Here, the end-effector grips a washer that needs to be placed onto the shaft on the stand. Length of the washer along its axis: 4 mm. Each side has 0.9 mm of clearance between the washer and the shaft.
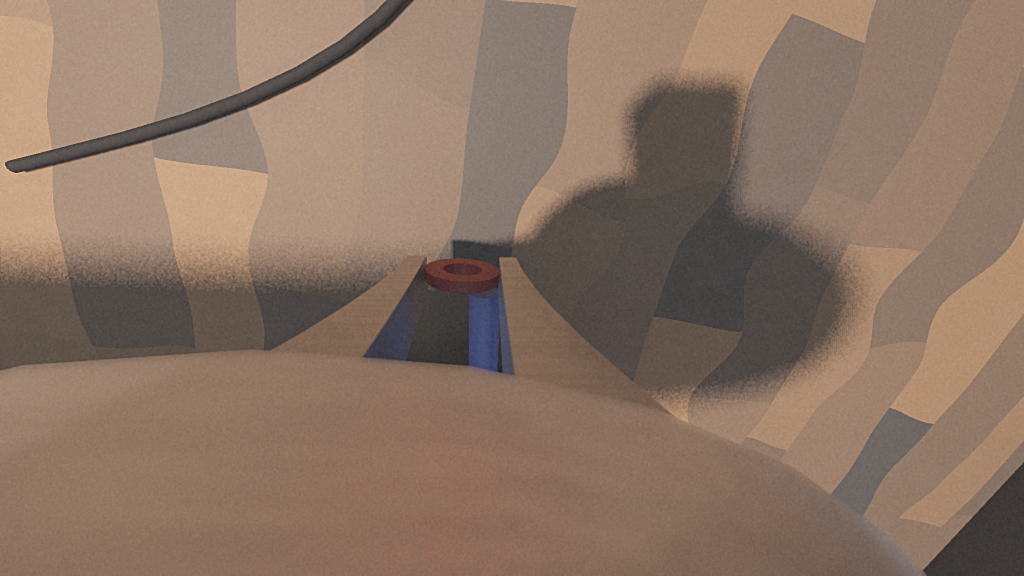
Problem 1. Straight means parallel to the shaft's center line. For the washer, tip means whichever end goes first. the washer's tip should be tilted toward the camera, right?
no

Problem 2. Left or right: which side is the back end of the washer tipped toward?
Right

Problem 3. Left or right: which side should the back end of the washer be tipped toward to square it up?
Left

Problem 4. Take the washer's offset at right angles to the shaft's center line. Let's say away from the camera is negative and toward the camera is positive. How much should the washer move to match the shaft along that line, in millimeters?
-10 mm

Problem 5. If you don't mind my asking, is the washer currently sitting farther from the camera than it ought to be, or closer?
closer

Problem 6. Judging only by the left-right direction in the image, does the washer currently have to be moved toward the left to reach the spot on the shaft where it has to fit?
No
